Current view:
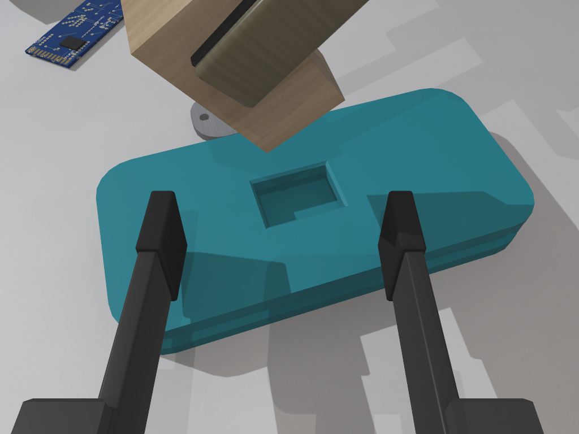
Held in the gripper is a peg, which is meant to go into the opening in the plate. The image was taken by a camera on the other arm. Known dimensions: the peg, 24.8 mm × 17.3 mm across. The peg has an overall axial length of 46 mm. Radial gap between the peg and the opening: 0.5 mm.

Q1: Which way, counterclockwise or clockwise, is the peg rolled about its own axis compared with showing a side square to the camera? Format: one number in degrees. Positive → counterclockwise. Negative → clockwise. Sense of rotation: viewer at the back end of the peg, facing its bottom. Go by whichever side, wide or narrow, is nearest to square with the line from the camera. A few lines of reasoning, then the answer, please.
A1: Across its bottom, its midline runs from (258, 129) to (333, 76)
Square to the camera, that would run from (264, 138) to (327, 68)
So it's rolled about 18° clockwise
Final answer: -18

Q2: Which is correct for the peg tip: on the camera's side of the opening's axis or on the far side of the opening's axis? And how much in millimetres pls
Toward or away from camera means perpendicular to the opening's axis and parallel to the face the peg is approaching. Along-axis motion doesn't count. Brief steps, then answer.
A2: Bottom at (295, 104), opening at (297, 193)
Gap along the axis ≈ 36.1 mm
Pushed straight in, it lands at (295, 186)
Its miss has a component of 7.0 px away from the camera
Scale that way ≈ 2.44 px/mm
Offset = 7.0 / 2.44 = 2.9 mm
Final answer: far side, 2.9 mm

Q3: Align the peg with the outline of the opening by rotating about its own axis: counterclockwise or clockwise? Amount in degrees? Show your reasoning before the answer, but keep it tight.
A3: Across its bottom, its midline runs from (258, 129) to (333, 76)
Matched to the opening, that would run from (259, 130) to (333, 75)
So it's rolled about 2° clockwise
Final answer: counterclockwise, 2 deg

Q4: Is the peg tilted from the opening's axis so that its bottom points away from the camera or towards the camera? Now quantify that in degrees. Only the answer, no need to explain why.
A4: away, 13 deg

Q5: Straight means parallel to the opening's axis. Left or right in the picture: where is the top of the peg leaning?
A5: Left

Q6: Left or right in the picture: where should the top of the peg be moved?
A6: Right

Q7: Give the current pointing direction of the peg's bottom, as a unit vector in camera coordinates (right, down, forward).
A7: [0.52, 0.30, 0.80]
